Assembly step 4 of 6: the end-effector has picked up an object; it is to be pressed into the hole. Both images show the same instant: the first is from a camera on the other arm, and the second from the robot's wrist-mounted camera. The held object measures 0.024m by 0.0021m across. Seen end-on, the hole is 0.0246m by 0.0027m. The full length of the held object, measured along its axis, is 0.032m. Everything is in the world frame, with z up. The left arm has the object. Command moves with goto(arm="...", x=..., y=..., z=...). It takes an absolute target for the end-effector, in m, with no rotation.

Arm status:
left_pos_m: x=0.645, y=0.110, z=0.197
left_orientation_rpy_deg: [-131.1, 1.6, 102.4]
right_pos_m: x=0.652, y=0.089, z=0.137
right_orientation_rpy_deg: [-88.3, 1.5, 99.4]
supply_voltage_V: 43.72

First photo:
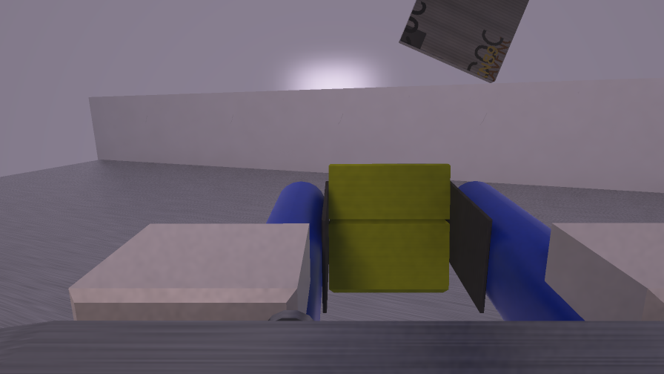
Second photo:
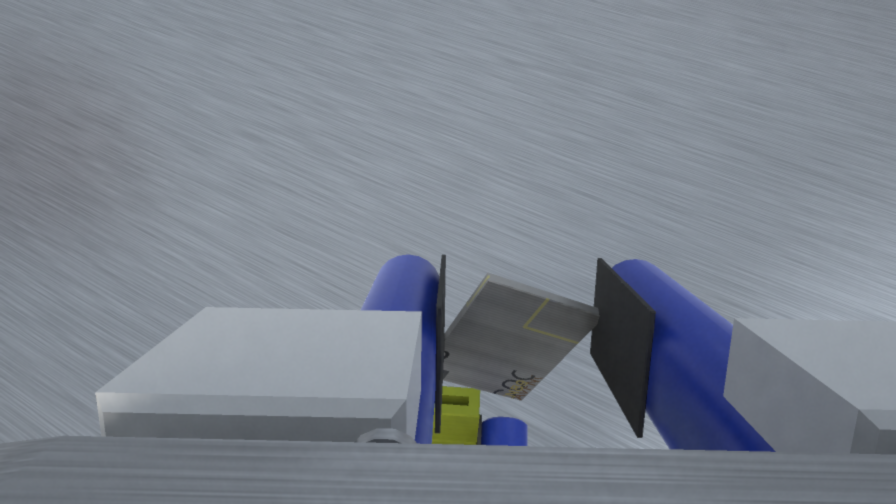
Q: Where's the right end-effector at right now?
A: x=0.652, y=0.089, z=0.137

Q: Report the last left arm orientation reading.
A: [-131.1, 1.6, 102.4]

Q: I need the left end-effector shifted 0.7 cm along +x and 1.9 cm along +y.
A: goto(arm="left", x=0.652, y=0.129, z=0.197)
